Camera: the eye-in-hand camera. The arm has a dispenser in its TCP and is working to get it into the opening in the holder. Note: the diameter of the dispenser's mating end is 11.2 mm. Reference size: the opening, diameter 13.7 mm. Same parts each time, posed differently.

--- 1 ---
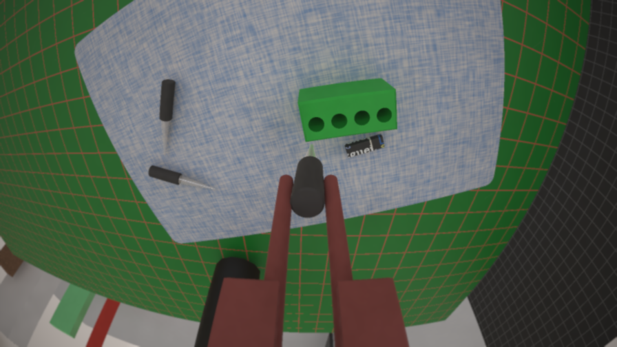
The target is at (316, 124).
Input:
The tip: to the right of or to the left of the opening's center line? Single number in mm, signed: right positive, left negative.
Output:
-4.5
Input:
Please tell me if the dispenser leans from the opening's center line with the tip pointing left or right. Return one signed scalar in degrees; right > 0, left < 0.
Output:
1
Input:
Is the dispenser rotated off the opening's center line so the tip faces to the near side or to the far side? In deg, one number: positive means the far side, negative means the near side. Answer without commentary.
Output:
10
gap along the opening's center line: 25.2 mm

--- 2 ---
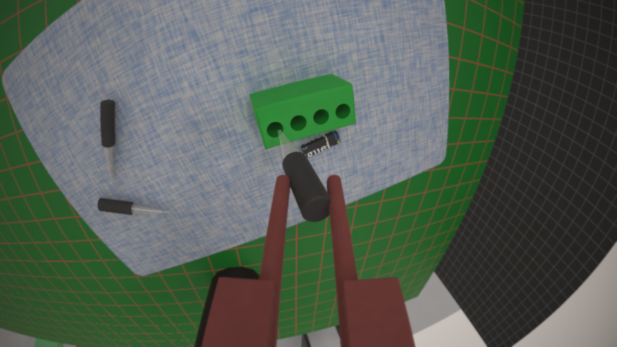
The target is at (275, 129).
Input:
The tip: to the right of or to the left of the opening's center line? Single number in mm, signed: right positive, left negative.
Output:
2.4
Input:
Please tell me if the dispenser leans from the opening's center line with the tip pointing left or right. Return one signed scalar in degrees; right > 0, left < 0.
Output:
0
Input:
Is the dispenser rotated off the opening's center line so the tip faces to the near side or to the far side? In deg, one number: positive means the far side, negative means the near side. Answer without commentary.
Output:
0
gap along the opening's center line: 14.4 mm
